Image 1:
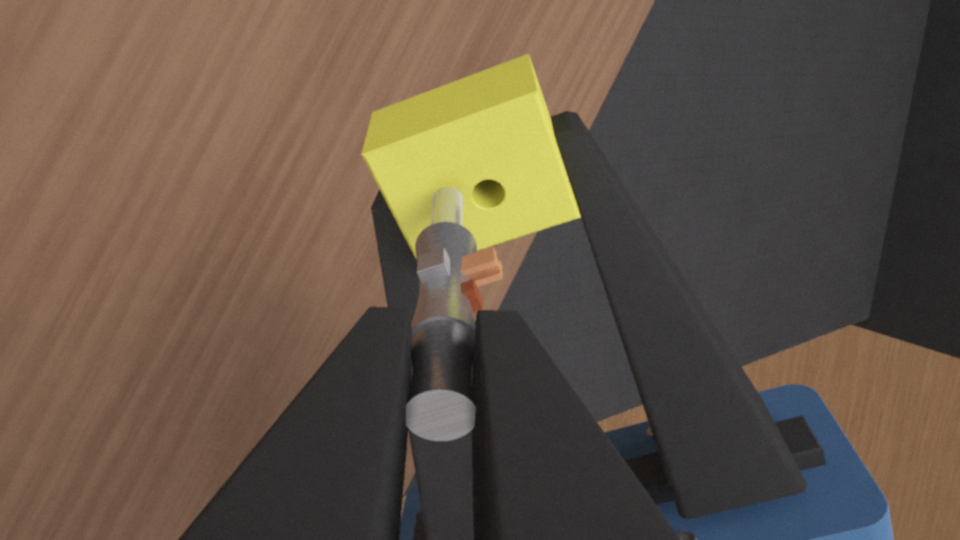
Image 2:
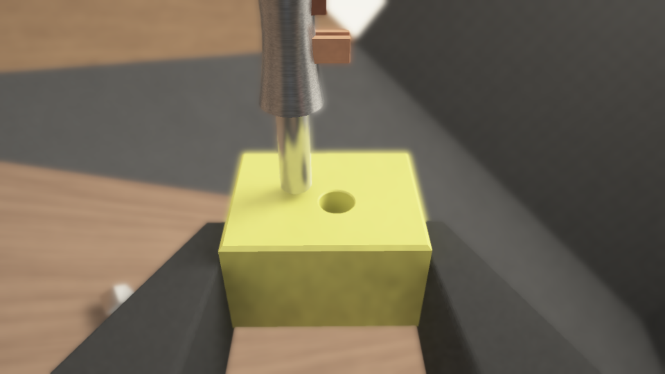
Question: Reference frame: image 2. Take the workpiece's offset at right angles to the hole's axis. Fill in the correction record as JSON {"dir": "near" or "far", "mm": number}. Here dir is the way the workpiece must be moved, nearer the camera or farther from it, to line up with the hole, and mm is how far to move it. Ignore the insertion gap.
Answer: {"dir": "near", "mm": 3.0}

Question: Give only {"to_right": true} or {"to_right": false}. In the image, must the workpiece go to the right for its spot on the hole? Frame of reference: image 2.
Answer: {"to_right": true}
